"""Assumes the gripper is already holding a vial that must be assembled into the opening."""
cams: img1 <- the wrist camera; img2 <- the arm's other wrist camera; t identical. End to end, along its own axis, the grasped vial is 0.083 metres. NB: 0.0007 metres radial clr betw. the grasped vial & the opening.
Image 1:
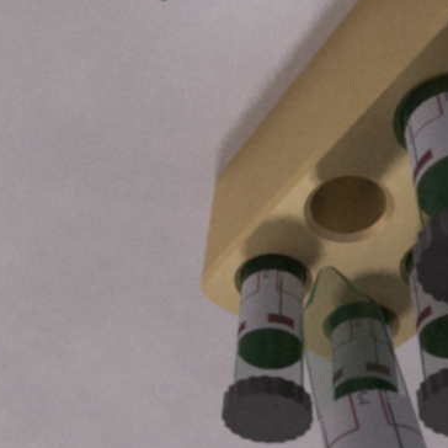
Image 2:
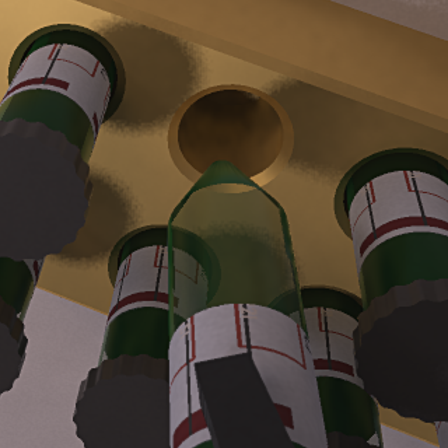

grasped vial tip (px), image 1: x=327, y=273
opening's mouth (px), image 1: x=348, y=210
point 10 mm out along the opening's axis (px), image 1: x=349, y=237
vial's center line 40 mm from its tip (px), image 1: x=365, y=415
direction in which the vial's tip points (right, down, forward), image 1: [0.00, -0.71, 0.71]
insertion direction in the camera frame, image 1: [0.14, -0.75, 0.65]
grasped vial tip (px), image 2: x=221, y=171
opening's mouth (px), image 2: x=229, y=140
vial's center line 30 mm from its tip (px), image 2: x=233, y=297
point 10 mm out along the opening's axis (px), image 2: x=228, y=165
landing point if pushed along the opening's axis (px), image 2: x=225, y=112
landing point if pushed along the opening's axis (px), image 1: x=325, y=208

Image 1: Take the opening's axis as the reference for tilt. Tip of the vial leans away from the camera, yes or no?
Yes

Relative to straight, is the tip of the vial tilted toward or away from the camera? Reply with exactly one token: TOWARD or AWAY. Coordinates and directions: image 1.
AWAY

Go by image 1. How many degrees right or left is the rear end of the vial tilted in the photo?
8.8° right.

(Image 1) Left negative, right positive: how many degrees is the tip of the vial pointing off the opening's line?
-8.8°

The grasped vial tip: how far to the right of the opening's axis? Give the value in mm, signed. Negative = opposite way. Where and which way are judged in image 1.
-5

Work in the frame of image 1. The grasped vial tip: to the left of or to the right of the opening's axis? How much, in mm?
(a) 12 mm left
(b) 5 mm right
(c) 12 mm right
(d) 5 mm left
d

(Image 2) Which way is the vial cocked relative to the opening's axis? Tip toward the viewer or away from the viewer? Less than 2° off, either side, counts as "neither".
toward

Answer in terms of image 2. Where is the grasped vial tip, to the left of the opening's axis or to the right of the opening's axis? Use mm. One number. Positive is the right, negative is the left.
-1

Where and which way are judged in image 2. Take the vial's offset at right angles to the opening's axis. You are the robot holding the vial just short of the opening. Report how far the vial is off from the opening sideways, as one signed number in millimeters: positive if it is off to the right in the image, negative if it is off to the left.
-1 mm
